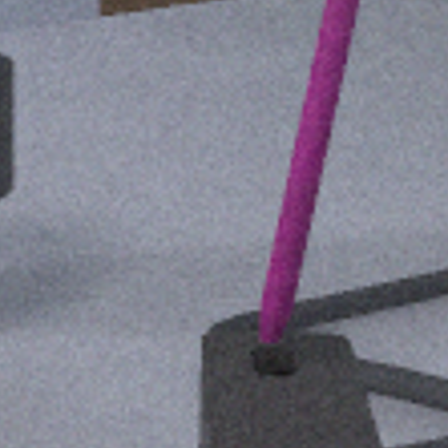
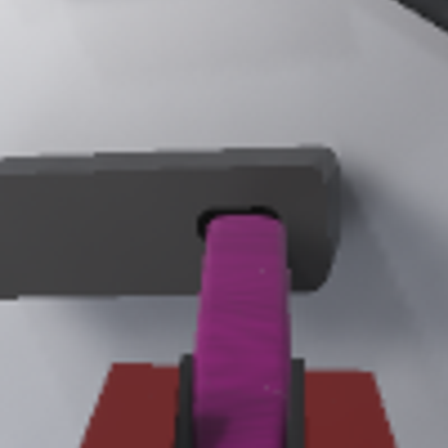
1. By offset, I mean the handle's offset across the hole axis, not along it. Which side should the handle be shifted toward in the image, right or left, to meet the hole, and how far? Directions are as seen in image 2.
Left, 1 mm
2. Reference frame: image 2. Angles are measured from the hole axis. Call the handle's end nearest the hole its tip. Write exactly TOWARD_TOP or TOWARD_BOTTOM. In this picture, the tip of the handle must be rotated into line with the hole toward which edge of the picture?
TOWARD_BOTTOM
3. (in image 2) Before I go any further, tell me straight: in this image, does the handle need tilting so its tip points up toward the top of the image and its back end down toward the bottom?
No
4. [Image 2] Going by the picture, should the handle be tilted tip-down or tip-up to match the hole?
tip-down
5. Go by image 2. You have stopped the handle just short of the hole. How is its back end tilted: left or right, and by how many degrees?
Right, 5°
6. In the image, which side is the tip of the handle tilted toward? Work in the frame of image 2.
Left
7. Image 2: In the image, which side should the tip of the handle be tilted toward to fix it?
Right
